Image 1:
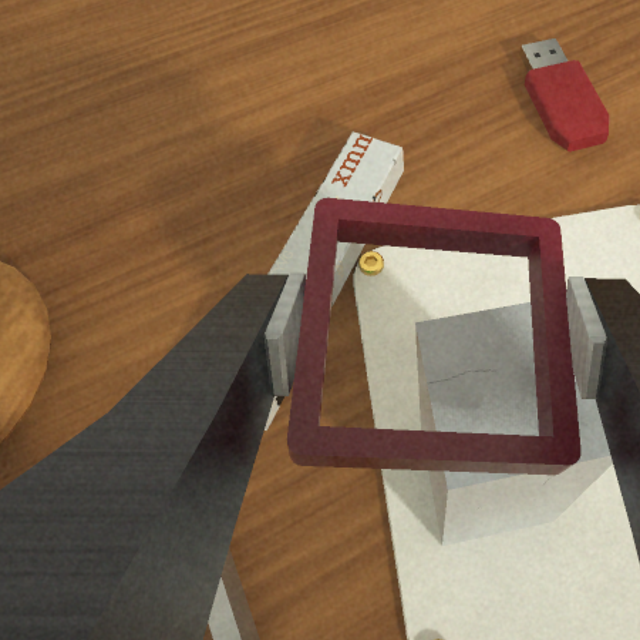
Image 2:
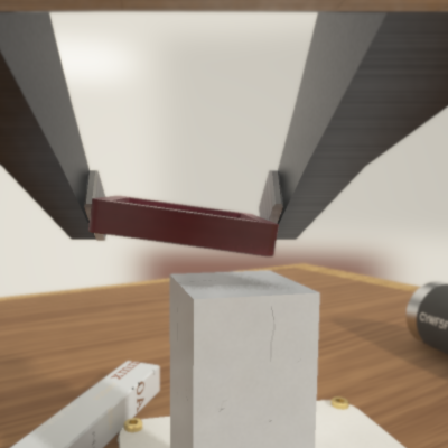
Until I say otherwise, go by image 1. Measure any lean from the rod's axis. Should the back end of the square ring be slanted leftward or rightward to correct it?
It should be slanted leftward.
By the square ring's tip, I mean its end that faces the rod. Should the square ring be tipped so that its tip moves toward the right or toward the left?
Its tip should move toward the right.
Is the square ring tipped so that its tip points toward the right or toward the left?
Its tip points toward the left.
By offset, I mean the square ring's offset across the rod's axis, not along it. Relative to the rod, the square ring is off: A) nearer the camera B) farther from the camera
B
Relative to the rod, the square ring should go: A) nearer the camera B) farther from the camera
A
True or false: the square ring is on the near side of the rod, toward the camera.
False
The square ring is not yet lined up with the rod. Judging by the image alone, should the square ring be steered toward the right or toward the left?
Toward the right
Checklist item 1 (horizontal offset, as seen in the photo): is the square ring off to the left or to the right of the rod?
Left
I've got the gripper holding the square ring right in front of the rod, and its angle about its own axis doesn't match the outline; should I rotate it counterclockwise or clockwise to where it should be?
Rotate it 12° counterclockwise.
